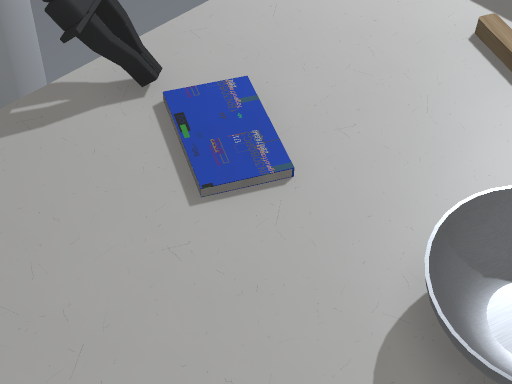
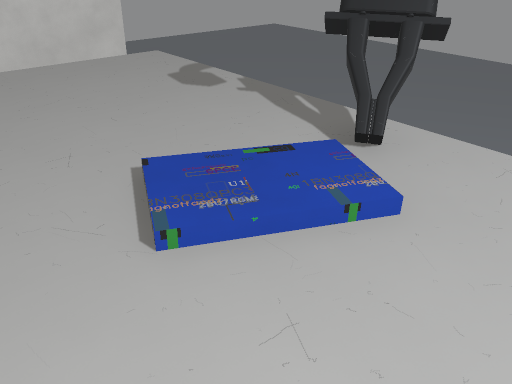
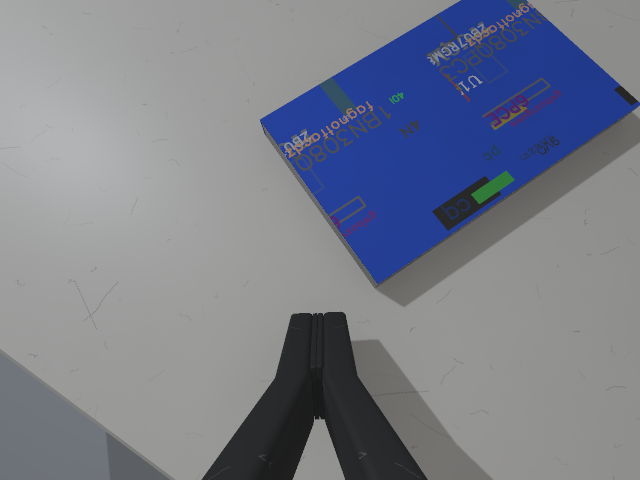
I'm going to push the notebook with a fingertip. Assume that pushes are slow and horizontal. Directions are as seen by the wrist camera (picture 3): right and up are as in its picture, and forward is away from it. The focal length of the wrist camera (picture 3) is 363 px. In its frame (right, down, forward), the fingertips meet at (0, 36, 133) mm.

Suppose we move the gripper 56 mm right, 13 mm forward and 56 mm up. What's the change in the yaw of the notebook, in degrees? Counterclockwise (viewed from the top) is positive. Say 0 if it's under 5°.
18

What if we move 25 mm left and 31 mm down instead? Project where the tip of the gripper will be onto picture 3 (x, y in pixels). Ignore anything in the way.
(250, 420)

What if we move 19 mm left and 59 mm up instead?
(267, 175)
